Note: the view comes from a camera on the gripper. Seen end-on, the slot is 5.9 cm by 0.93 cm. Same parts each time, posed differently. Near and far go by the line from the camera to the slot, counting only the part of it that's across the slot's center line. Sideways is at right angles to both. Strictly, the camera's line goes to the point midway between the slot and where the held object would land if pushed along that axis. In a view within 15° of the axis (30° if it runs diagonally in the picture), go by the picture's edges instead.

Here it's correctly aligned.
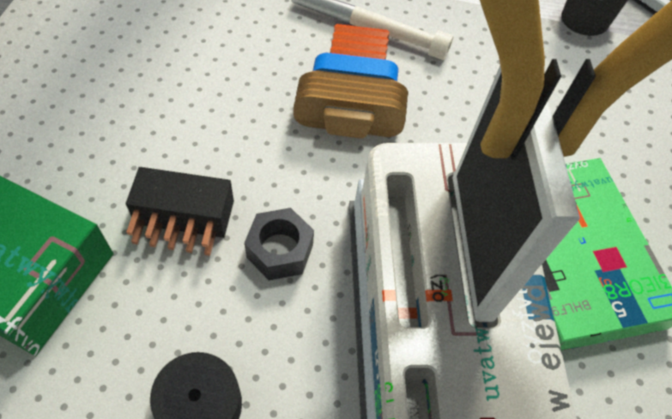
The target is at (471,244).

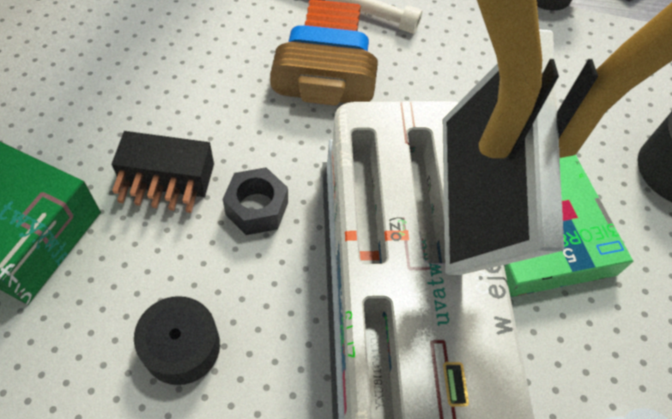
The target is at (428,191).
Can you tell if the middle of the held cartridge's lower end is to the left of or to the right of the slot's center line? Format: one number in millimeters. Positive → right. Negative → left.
8.3
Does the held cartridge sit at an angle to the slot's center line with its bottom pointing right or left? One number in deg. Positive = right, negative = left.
-13
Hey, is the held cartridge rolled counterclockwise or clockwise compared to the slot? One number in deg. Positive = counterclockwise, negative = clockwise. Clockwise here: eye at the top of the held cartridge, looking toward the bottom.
-1
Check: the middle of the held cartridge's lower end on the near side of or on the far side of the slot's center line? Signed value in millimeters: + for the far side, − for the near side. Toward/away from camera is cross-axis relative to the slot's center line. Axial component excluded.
-5.1
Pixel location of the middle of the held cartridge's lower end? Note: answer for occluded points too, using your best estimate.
(451,195)
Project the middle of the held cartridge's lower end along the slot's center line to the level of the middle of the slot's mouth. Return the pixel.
(445,209)
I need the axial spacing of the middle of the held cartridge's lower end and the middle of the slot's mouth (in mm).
9.6 mm

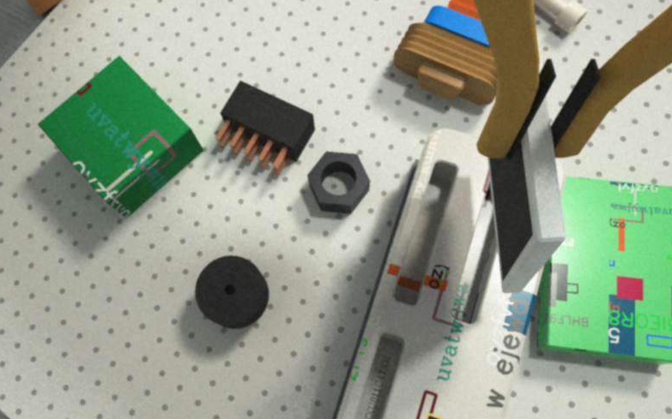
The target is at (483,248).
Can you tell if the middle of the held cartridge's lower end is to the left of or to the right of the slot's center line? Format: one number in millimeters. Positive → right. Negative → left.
2.0
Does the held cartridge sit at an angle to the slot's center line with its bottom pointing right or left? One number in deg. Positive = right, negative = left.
6
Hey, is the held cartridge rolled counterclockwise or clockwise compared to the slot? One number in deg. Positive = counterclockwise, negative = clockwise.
20
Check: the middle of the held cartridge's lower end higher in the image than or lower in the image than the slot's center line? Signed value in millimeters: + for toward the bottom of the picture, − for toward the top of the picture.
-6.4
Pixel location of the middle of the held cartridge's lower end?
(502,213)
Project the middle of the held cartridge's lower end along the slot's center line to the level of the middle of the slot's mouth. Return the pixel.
(487,231)
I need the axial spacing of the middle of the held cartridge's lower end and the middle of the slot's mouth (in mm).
23.3 mm
